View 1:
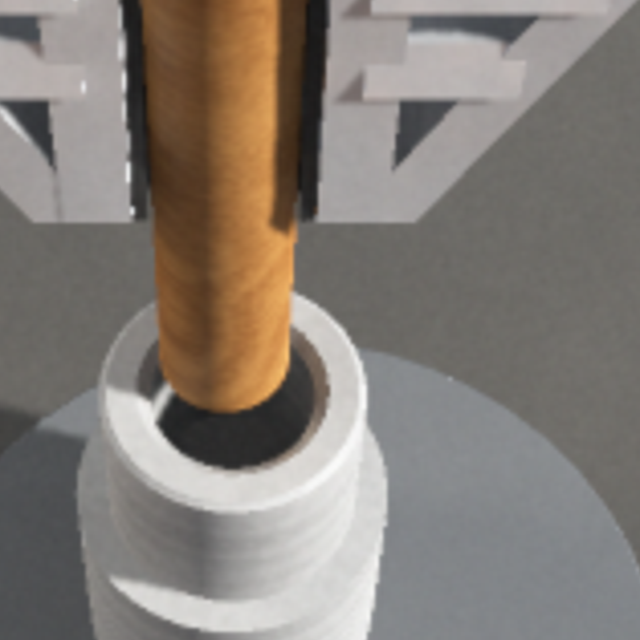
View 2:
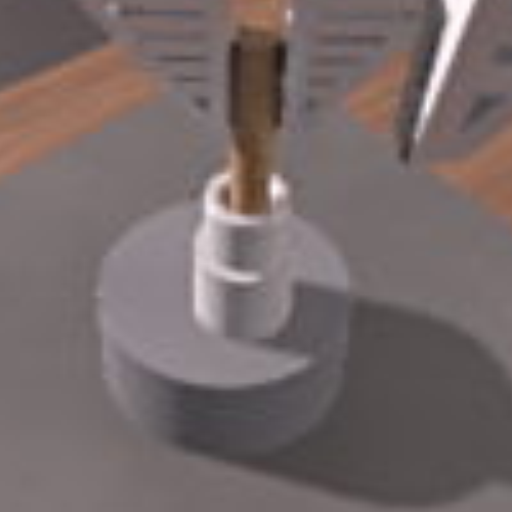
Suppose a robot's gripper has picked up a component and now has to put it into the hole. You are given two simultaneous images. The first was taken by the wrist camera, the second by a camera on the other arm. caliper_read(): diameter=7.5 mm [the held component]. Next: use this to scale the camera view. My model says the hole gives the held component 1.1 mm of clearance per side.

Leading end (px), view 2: [249, 202]
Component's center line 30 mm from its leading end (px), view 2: [256, 71]
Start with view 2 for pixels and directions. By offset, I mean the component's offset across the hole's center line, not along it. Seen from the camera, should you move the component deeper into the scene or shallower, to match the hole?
Deeper
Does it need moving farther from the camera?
Yes.
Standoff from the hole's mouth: 0.2 mm
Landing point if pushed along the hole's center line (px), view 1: [224, 356]
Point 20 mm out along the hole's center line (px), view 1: [234, 194]
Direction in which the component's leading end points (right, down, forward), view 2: [0.05, 0.69, 0.72]
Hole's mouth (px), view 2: [247, 195]
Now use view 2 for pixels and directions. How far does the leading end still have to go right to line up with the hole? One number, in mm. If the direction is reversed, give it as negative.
-0.5
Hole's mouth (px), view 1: [232, 389]
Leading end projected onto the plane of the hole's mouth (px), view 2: [249, 203]
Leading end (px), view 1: [224, 355]
